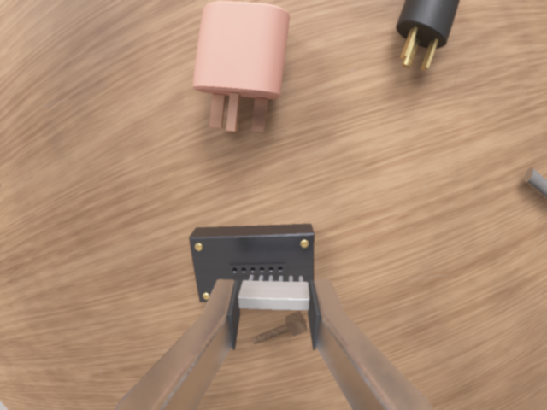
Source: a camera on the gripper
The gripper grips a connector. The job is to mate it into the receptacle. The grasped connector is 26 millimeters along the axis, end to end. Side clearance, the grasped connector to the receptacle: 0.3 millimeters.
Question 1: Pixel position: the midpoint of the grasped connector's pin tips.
(276, 277)
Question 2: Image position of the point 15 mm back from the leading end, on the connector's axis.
(274, 292)
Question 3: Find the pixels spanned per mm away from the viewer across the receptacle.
1.6
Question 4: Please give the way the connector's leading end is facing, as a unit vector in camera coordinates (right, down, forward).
[0.05, -0.27, 0.96]
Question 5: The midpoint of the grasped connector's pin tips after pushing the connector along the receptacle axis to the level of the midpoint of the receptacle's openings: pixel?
(276, 267)
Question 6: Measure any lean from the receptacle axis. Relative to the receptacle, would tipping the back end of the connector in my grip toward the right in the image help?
Yes
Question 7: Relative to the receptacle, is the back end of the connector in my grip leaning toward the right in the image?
No
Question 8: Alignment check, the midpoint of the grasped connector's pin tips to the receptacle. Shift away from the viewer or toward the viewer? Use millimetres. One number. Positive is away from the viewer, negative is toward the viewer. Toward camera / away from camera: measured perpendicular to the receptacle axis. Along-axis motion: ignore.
2.4
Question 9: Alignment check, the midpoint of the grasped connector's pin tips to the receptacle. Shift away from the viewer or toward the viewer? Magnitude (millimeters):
away, 2.4 mm
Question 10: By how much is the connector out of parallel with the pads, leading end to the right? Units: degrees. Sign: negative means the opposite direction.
3
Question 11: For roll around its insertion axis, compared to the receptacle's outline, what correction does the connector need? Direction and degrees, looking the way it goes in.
Counterclockwise 3°
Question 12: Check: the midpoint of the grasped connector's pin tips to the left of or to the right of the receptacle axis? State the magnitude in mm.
right, 10.3 mm
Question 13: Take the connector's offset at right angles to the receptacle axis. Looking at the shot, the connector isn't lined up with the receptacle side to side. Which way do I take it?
Left
